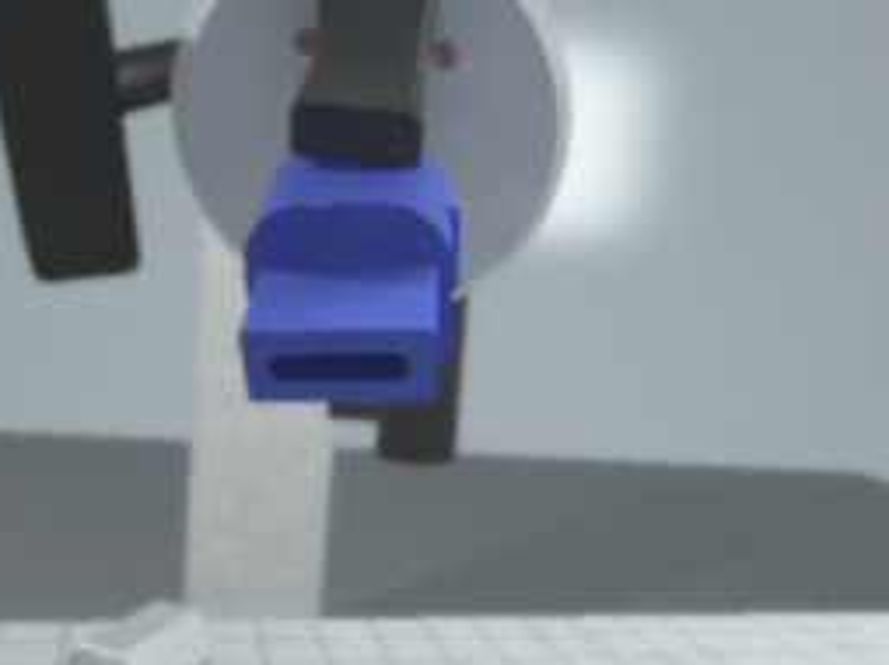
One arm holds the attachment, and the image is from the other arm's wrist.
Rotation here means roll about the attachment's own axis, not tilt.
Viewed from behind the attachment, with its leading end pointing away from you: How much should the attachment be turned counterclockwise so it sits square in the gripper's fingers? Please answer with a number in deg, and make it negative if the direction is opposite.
+6
